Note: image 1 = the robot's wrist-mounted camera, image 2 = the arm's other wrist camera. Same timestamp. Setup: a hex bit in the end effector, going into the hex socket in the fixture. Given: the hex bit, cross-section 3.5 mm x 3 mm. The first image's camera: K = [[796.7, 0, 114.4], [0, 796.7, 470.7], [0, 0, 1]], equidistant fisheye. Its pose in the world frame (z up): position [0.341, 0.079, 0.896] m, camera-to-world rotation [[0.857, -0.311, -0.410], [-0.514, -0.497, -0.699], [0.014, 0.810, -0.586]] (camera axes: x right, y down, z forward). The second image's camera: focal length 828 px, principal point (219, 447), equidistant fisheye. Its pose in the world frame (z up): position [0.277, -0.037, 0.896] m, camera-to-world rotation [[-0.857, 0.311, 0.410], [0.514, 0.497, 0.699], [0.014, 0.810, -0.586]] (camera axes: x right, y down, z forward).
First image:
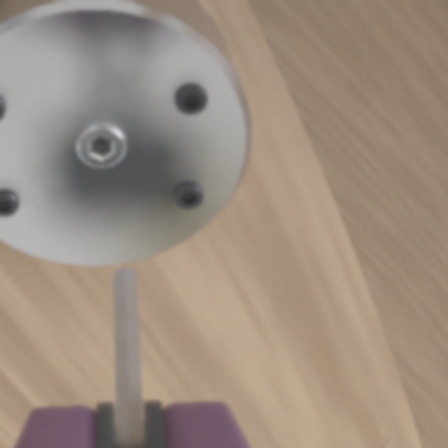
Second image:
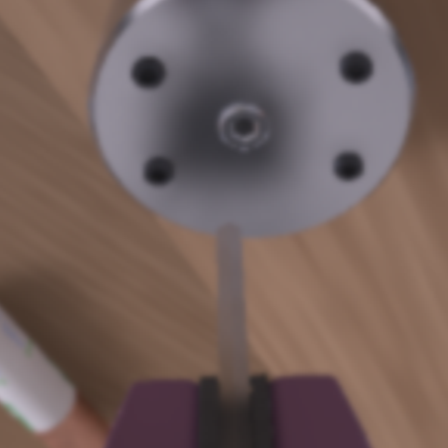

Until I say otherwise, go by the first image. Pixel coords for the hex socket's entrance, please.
(101, 148)
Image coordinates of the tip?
(124, 275)
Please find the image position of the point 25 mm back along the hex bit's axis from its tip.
(130, 431)
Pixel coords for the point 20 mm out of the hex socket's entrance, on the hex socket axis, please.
(101, 223)
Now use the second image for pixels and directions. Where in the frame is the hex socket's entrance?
(244, 129)
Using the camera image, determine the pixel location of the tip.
(228, 232)
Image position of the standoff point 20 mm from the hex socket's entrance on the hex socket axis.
(250, 209)
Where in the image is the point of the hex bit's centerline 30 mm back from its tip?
(235, 417)
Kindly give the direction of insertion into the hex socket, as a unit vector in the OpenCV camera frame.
[-0.01, -0.81, 0.59]
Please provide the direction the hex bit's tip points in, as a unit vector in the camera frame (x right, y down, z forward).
[-0.01, -0.78, 0.63]
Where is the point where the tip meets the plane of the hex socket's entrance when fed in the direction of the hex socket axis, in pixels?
(224, 114)
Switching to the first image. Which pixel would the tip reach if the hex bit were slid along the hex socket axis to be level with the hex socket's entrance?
(120, 161)
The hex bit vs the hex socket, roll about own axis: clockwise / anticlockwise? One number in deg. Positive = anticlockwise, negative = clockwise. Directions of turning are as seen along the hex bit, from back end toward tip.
0
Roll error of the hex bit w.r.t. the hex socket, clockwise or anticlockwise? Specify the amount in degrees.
0°
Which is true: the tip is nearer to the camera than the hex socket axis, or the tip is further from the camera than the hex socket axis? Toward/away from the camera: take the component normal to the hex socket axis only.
further
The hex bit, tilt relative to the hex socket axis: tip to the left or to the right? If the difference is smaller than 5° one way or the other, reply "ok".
ok
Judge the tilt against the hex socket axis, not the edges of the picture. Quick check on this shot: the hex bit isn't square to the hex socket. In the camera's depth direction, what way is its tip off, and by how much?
Toward the camera, 3°
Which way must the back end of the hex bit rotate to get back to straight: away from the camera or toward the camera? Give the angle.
Toward the camera, 3°
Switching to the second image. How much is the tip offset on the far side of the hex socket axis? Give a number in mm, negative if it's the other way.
-2.7
